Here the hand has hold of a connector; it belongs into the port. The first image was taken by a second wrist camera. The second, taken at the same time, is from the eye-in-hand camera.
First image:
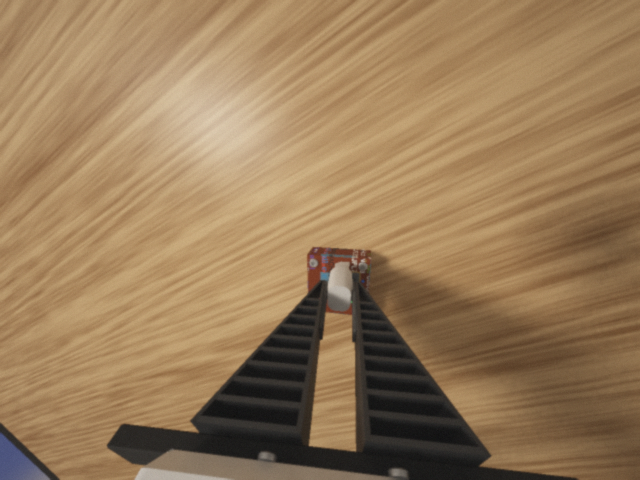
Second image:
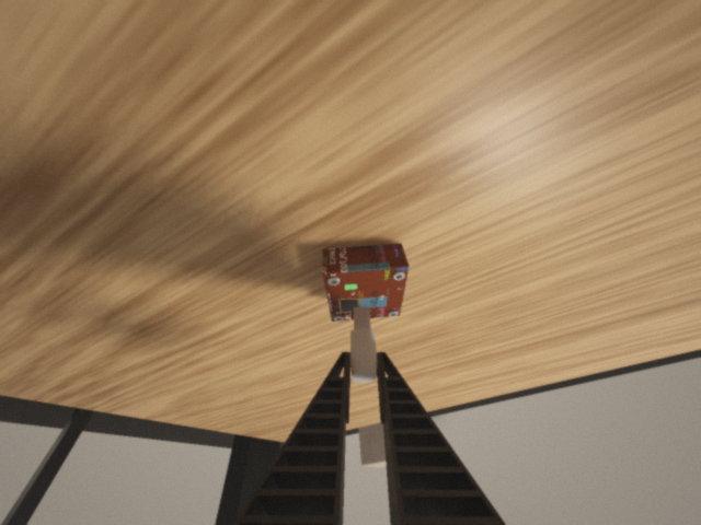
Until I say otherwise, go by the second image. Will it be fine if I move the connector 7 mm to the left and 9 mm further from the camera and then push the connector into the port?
No. That move goes the wrong way. Tilt the connector's rear end 4 deg to the right, pivoting on its tip. Shift the connector 7 mm to the left and 9 mm nearer to the camera. Then slide it straight in.
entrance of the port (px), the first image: [351, 280]
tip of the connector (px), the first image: [341, 269]
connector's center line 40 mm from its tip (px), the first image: [339, 298]
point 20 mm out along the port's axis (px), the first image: [349, 294]
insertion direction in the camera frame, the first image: [0.18, -0.30, 0.94]
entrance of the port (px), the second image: [349, 305]
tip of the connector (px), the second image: [361, 312]
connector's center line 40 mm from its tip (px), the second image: [364, 376]
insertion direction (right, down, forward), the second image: [-0.08, -0.71, 0.70]
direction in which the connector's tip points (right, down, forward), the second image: [-0.02, -0.72, 0.69]
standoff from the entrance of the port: 1 mm
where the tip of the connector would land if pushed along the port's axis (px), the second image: [361, 311]
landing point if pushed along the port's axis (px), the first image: [342, 269]
